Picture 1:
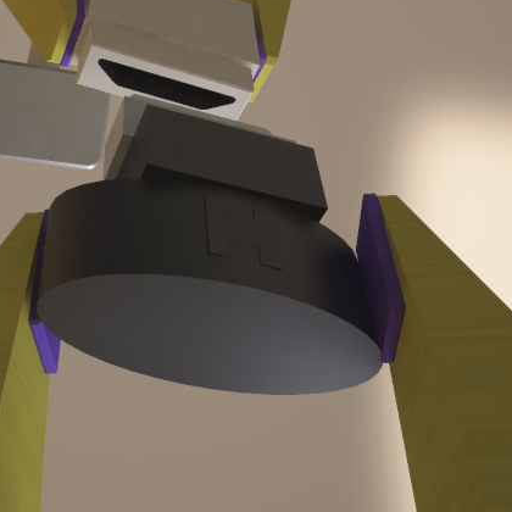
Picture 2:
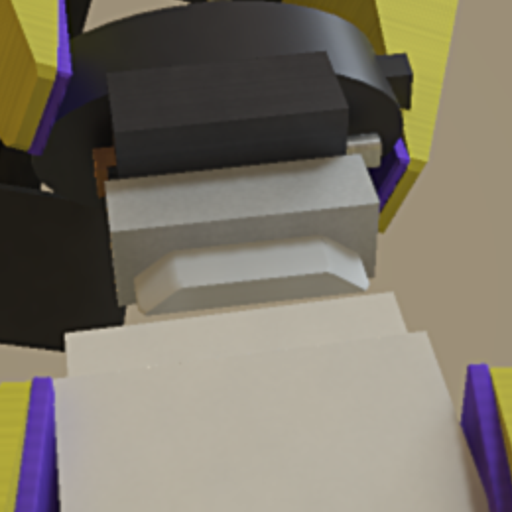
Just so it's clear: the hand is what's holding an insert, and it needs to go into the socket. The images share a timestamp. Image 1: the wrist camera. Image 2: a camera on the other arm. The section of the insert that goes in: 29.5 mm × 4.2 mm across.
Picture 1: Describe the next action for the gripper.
Swing the insert's back end 2° further from the camera, pivoting on its leading end. Move the insert 7 mm to the left and 3 mm further from the camera. Then guide it straight in.

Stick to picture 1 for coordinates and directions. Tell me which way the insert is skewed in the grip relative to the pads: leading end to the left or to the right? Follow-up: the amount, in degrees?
left, 1°
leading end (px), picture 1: (198, 119)
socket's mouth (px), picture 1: (164, 88)
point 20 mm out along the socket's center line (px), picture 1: (164, 152)
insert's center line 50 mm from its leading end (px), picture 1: (214, 325)
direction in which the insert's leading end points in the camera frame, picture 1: [0.01, -0.65, 0.76]
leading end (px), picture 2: (255, 291)
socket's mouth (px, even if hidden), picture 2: (231, 345)
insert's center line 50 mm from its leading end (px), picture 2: (204, 83)
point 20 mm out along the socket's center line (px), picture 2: (207, 233)
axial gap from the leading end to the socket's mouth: 14 mm
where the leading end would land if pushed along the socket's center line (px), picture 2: (274, 374)
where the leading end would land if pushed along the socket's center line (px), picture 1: (196, 75)
